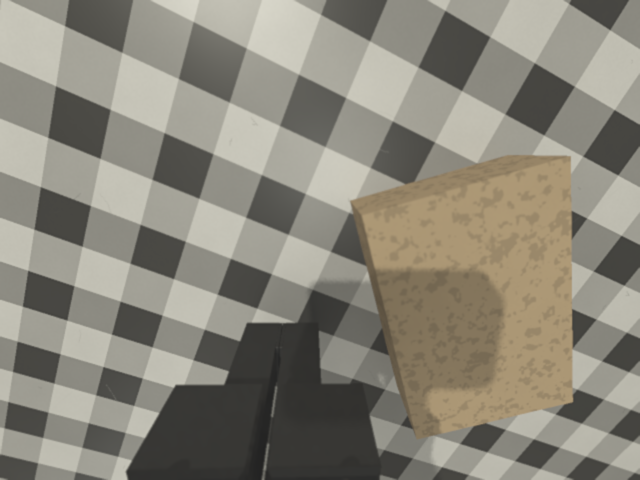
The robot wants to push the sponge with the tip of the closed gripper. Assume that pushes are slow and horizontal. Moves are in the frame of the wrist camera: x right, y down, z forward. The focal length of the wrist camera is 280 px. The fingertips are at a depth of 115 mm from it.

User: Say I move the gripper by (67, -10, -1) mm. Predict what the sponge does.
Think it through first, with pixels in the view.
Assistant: The push goes from (283, 339) to (448, 315).
In the view, it goes mostly right.
The center of mass is at (461, 301). Projected to the push's height, it's at (451, 291).
The push's line passes below the center of mass.
Pushing right, below the center of mass, turns it counterclockwise.
Answer: It slides, and turns counterclockwise by about 20° (seen from above).
